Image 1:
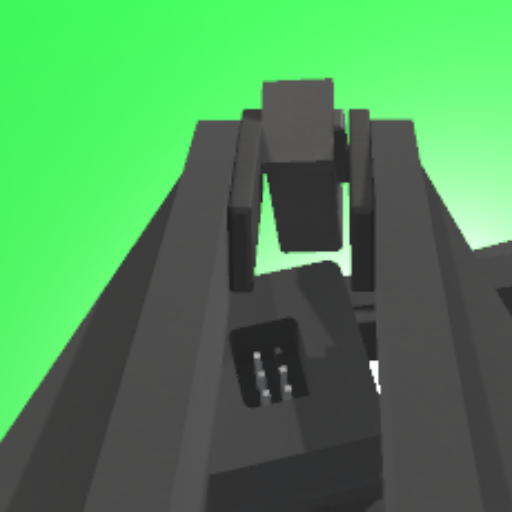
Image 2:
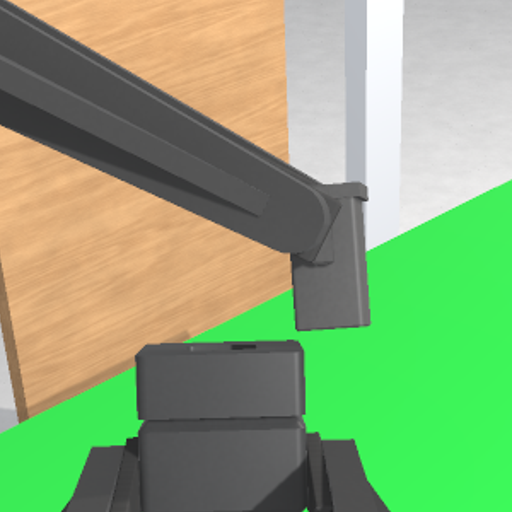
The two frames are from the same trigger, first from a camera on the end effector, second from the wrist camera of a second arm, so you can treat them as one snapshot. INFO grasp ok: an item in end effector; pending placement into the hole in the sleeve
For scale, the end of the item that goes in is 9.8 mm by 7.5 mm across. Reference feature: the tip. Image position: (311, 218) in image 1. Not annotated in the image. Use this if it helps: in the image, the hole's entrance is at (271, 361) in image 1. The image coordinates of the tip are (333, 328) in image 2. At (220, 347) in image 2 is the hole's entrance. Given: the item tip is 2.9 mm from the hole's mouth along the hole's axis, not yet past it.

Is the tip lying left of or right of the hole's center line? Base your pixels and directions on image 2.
right
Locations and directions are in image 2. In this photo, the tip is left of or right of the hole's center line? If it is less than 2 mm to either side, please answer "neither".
right
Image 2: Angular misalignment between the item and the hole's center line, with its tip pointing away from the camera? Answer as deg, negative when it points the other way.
-4
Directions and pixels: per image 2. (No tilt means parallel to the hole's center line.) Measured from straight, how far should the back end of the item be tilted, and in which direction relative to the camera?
4°, toward the camera
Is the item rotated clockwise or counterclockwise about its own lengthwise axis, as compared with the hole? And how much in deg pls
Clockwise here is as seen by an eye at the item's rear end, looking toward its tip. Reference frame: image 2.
clockwise, 14°
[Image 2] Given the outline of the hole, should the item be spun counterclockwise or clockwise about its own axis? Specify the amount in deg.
counterclockwise, 14°
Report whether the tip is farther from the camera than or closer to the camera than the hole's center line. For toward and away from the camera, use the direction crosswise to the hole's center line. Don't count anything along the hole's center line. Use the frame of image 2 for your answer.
closer
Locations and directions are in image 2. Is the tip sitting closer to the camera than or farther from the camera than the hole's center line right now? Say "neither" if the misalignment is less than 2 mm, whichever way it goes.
closer
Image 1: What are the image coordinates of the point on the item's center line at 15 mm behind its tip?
(300, 145)
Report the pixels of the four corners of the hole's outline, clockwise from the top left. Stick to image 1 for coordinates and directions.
(226, 330), (296, 315), (317, 393), (245, 410)
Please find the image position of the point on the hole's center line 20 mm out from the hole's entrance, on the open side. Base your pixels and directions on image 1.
(262, 258)
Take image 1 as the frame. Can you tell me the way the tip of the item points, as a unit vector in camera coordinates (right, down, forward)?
[0.08, 0.66, 0.74]
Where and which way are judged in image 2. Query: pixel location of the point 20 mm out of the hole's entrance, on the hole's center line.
(217, 211)
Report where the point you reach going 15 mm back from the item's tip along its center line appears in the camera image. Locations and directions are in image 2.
(326, 222)
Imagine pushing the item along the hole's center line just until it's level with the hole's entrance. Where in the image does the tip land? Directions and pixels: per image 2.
(334, 349)
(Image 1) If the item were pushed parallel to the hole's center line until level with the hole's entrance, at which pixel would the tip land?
(312, 233)
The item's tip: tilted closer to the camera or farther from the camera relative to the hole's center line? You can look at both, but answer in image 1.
farther
